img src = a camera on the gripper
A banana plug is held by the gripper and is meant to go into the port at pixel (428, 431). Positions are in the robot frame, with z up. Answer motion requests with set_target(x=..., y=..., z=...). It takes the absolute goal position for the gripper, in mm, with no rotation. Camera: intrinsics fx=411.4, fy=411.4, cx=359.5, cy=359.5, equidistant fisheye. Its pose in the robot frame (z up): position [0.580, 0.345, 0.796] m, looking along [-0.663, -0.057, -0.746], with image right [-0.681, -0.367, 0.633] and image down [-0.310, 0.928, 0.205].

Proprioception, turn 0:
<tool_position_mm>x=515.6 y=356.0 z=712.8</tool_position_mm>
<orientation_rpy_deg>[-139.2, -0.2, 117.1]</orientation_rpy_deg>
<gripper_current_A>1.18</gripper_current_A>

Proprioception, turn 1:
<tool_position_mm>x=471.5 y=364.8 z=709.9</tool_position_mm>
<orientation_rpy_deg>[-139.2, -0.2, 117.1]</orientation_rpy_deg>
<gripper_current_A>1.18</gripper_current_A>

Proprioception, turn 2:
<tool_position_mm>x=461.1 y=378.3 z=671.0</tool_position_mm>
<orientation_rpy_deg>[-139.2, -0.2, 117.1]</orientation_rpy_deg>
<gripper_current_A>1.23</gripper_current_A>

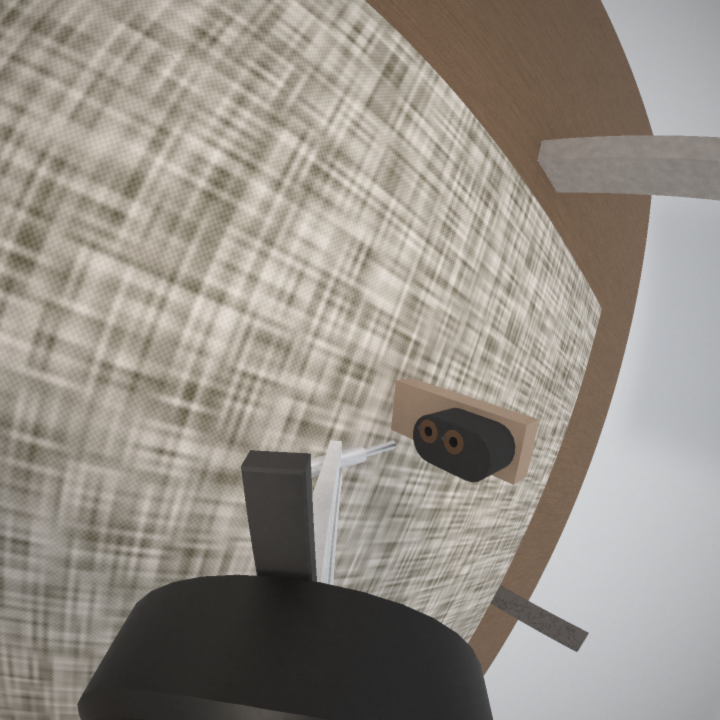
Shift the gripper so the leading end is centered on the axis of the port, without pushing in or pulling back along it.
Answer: set_target(x=465.1, y=368.9, z=685.6)
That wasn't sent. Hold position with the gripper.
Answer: set_target(x=461.1, y=378.3, z=671.0)
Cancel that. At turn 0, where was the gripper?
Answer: x=515.6 y=356.0 z=712.8
